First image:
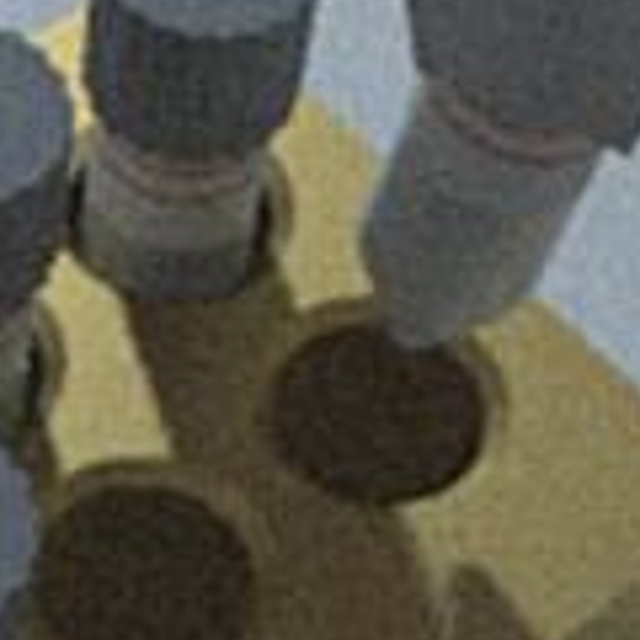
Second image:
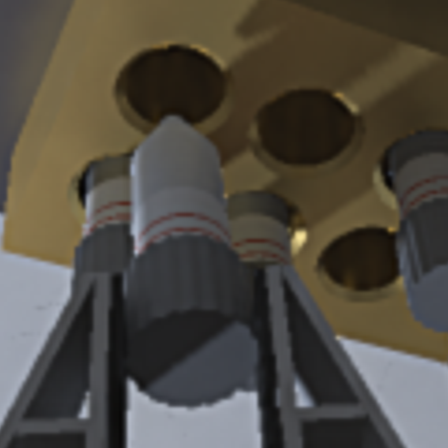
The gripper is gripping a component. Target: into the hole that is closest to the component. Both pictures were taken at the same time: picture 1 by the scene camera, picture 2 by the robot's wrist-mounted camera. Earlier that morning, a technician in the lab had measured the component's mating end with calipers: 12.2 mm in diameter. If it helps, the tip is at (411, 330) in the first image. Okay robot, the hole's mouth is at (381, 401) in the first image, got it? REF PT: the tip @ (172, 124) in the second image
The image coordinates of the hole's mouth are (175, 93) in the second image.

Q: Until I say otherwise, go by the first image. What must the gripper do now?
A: Swing the component's rear end 5 degrees left and 3 degrees away from the camera, pivoting on its tip. Then slide it straight in.
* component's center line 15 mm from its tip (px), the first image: (464, 214)
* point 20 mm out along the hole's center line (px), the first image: (424, 233)
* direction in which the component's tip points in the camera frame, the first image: [-0.06, 0.52, 0.85]
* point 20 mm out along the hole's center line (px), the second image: (178, 179)
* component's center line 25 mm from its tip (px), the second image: (181, 226)
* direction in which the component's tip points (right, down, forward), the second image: [-0.15, -0.59, 0.80]
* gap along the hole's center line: 9 mm
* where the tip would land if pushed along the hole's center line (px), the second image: (171, 89)
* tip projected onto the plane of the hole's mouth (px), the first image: (393, 399)
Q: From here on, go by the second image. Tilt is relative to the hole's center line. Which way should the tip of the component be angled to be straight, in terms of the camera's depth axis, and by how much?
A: Toward the camera, 6°
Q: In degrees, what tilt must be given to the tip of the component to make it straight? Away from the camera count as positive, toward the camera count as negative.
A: -6°
